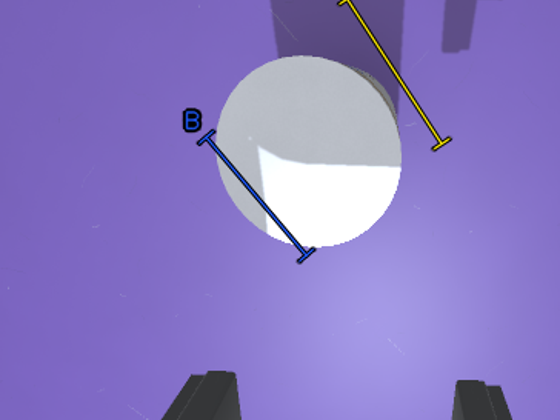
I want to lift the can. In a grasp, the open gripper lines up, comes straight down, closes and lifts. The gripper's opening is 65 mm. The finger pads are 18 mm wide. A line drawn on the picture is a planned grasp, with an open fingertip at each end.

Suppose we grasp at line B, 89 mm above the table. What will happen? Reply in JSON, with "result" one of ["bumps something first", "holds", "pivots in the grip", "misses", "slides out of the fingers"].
{"result": "slides out of the fingers"}
